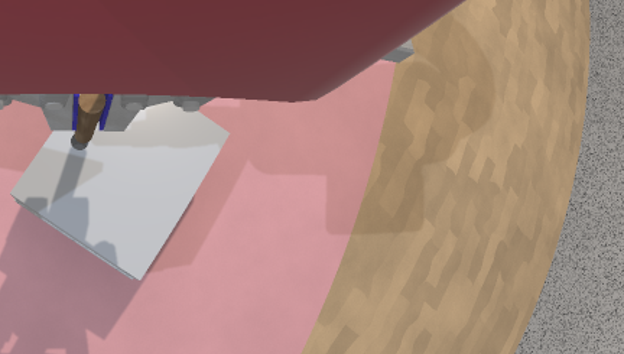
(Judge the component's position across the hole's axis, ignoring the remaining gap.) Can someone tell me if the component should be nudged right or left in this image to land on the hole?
It should be nudged left.
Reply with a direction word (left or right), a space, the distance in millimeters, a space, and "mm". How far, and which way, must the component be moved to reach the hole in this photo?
left 1.3 mm
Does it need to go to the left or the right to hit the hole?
left
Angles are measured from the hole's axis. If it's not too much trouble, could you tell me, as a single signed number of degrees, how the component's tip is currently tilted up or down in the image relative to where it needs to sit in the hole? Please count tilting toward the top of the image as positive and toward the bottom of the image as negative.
+7°
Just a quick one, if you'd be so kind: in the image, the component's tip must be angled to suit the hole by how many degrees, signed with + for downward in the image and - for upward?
+7°
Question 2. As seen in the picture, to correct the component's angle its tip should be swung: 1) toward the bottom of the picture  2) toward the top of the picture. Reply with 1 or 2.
1
